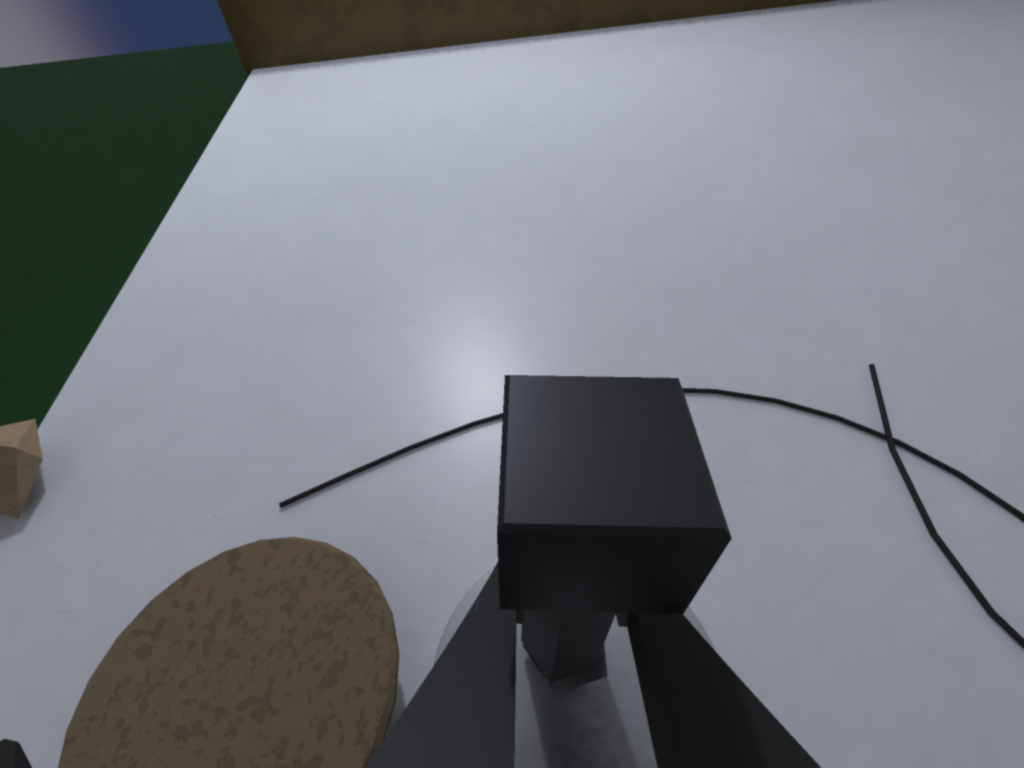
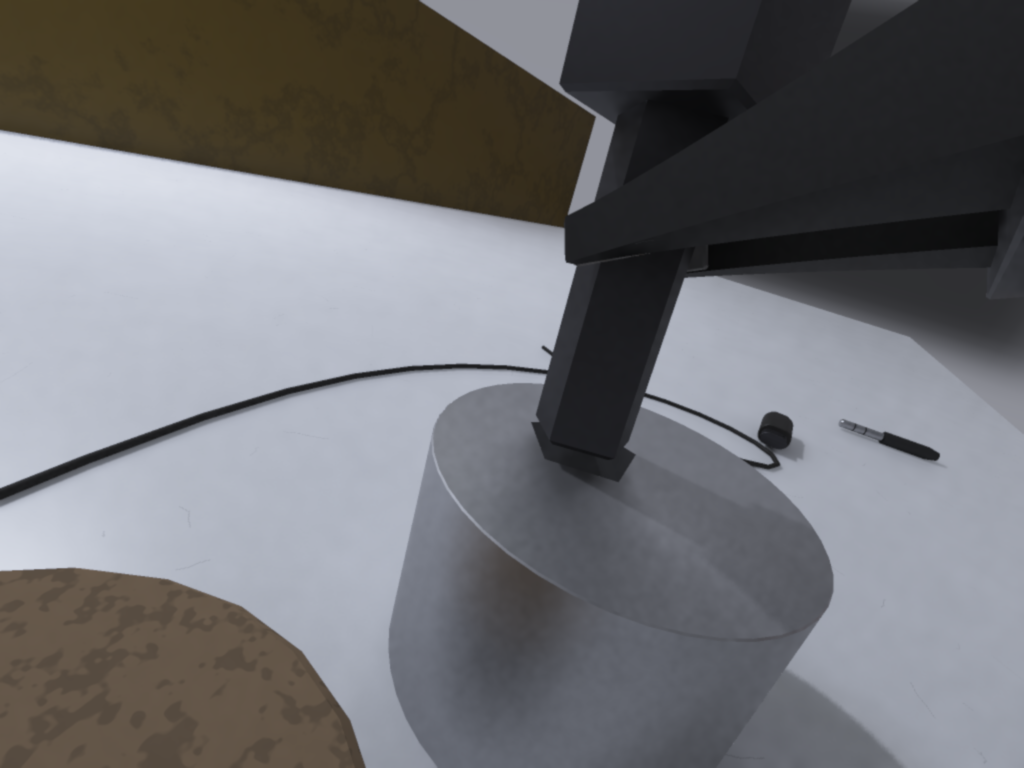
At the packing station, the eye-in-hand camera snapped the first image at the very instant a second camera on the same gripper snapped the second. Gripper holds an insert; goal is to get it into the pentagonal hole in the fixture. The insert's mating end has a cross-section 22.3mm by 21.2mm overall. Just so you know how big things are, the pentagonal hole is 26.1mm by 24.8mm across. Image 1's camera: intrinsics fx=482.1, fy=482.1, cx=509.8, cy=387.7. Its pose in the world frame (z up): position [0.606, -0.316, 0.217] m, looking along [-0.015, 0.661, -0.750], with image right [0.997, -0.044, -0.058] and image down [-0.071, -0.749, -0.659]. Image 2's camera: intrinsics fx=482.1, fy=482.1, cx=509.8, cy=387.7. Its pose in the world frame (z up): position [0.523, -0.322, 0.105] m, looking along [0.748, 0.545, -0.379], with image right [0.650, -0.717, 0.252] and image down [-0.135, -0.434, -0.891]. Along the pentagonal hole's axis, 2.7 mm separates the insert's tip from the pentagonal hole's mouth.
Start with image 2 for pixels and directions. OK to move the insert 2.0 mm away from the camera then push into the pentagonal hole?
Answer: No. Swing the insert's top 2° right and 5° towards the camera, pivoting on its lower end. Then make that move, and slide it straight in.
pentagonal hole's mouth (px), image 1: (567, 645)
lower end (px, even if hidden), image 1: (560, 642)
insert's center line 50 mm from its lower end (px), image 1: (575, 565)
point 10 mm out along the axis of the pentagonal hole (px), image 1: (568, 636)
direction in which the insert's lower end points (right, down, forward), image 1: [0.00, 0.72, 0.70]
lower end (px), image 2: (580, 438)
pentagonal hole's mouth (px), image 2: (582, 446)
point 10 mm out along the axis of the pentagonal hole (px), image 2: (596, 408)
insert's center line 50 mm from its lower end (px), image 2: (651, 208)
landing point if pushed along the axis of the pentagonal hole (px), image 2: (576, 448)
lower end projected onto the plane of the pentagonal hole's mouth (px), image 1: (559, 645)
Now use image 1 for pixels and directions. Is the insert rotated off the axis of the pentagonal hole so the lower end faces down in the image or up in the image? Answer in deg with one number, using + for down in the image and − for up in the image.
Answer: 5
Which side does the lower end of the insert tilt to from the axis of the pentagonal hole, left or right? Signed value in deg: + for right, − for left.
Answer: -3
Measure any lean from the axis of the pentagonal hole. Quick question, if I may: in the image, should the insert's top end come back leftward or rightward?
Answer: It should come back 3° leftward.
